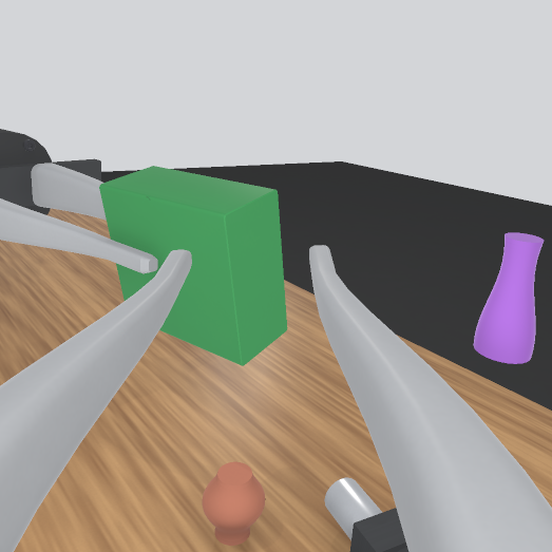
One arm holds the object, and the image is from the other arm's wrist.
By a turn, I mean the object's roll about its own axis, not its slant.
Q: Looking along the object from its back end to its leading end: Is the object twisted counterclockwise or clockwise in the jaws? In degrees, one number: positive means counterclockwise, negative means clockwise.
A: -11
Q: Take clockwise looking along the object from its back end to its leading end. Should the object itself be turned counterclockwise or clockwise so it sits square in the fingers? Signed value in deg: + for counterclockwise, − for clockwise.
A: +11
